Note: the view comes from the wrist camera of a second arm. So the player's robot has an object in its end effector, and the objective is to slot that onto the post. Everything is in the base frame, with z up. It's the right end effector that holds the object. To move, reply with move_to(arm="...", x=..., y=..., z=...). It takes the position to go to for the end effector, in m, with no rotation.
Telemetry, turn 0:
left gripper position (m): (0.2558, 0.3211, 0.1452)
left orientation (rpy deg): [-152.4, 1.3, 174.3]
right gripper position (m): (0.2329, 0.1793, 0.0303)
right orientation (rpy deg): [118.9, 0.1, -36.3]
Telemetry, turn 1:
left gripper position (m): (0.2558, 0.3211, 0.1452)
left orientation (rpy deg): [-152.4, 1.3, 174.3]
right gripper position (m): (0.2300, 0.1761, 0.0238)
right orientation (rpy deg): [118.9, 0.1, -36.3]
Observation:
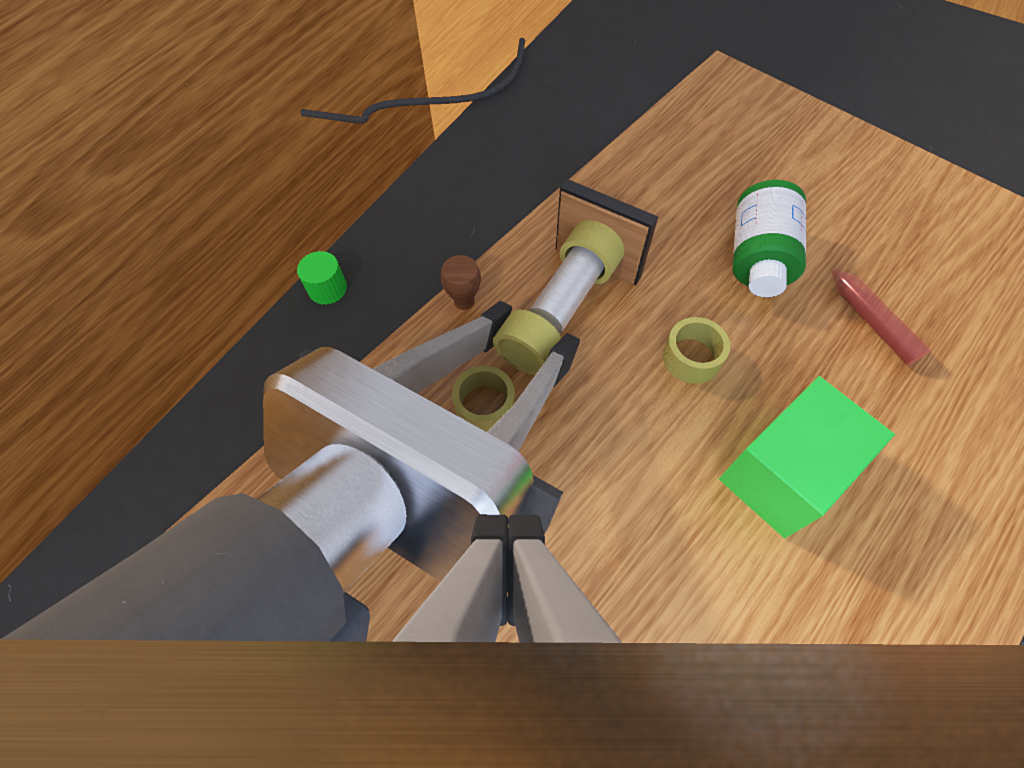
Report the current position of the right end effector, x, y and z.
(0.2300, 0.1761, 0.0238)

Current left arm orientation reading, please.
[-152.4, 1.3, 174.3]
